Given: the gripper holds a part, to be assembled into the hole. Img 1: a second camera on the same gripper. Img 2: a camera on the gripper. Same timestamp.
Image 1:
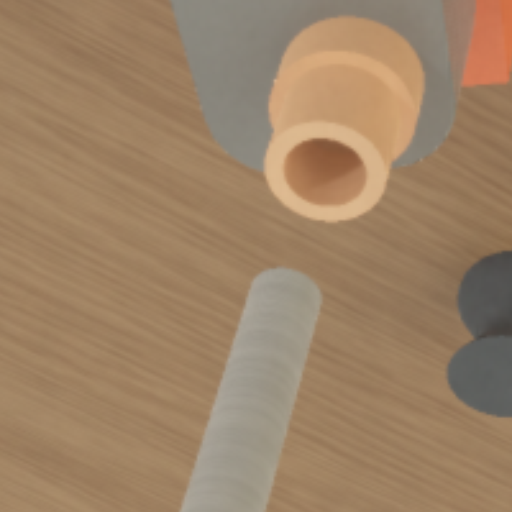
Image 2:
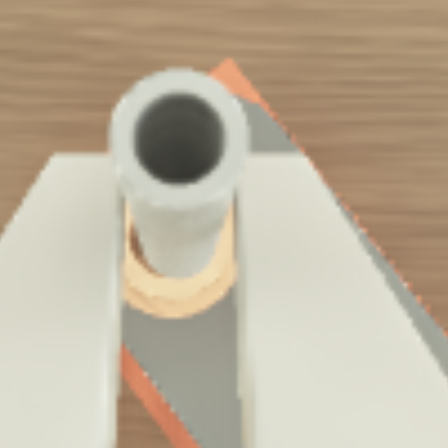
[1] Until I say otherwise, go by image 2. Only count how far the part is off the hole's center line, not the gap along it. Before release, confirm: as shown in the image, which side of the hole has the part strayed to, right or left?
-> Right
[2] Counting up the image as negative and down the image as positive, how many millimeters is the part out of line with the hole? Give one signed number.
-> +2.6 mm
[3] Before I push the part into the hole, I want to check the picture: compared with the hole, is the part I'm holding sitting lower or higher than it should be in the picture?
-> lower
